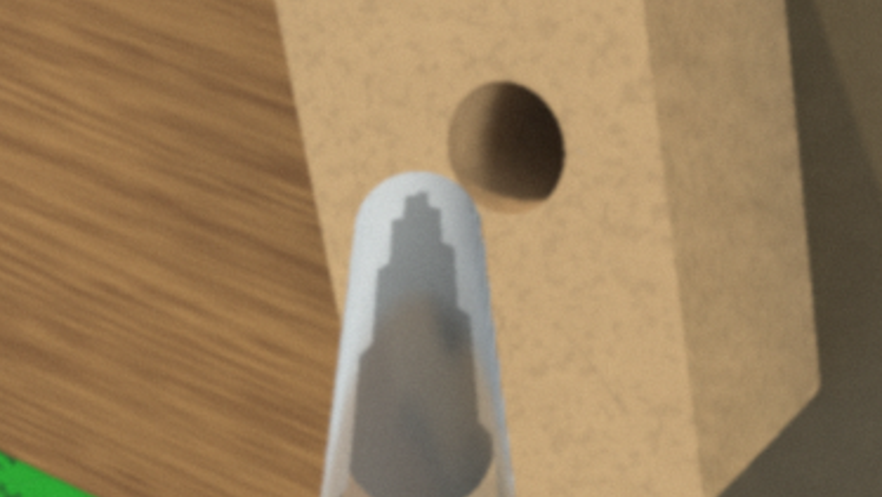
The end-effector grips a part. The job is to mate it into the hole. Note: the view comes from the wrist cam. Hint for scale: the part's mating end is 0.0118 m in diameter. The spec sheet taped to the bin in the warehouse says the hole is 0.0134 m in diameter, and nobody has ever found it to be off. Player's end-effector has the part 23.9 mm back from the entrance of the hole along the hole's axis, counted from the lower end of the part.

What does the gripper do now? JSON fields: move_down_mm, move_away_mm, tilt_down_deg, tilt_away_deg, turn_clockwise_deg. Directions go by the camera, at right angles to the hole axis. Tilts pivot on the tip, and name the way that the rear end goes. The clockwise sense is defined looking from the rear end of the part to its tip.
{"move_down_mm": -3.7, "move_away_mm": 1.5, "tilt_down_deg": -14, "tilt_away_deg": 26, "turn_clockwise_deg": 0}

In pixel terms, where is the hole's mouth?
(505, 148)

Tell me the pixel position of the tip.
(418, 233)

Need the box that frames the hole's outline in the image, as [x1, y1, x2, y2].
[447, 80, 565, 214]

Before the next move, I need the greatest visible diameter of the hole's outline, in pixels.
135

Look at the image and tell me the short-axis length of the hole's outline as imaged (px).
116

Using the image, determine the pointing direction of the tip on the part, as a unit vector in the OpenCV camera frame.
[0.00, -0.48, 0.88]

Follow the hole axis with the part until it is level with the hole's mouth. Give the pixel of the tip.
(532, 177)

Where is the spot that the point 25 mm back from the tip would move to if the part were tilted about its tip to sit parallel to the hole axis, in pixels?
(266, 309)
